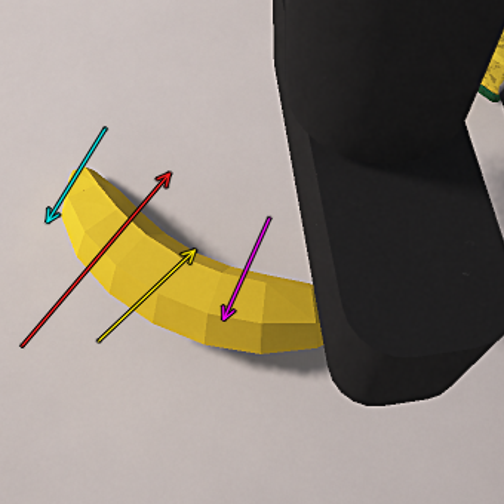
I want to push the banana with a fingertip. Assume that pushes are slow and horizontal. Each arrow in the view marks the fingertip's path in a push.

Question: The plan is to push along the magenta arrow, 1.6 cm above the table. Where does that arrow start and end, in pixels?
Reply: From [269, 218] to [223, 319]

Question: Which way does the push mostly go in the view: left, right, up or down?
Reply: down

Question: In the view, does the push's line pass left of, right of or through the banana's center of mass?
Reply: Right of it

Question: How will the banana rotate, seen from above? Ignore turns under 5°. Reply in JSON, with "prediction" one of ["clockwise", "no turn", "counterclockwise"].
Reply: {"prediction": "clockwise"}
